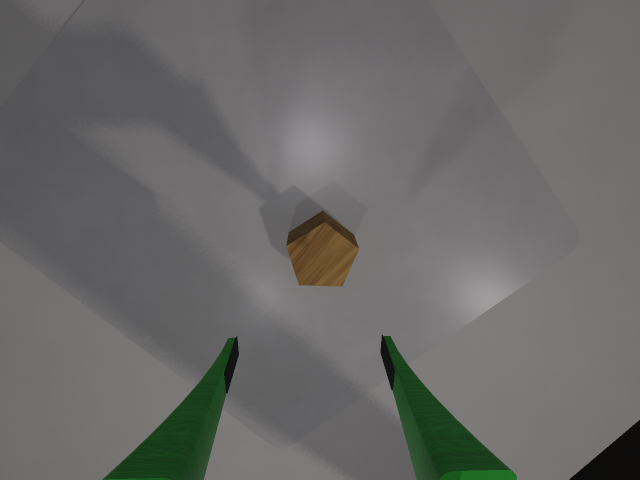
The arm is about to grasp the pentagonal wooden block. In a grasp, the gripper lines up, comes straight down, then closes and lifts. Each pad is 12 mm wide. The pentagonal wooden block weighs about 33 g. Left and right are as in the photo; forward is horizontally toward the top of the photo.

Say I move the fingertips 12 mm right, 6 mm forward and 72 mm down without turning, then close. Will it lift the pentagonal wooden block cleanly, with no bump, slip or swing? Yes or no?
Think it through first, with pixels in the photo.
Open fingertips: (272, 278) and (378, 277)
Their height above the table: 21 mm
Way in: clear.
The fingers overlap it by 9 mm from their tips.
Width at the pads: 36 mm
Once gripped, the pads press on it about 20° from head-on.
Weight: about 33 g
Center of mass: (321, 250), 20 mm horizontally from the middle of where it's gripped
The pads can hold that.
Answer: Yes

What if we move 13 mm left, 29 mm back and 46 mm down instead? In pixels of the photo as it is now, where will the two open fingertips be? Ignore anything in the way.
(236, 338) and (348, 337)

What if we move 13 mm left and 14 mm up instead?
(207, 363) and (361, 360)

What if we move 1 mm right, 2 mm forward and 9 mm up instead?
(236, 352) and (386, 350)

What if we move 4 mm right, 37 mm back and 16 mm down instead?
(253, 376) and (379, 374)

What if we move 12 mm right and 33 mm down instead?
(266, 313) and (389, 312)

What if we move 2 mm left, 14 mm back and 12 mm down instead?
(240, 352) and (372, 350)

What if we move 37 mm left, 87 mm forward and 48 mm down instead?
(180, 178) and (315, 178)
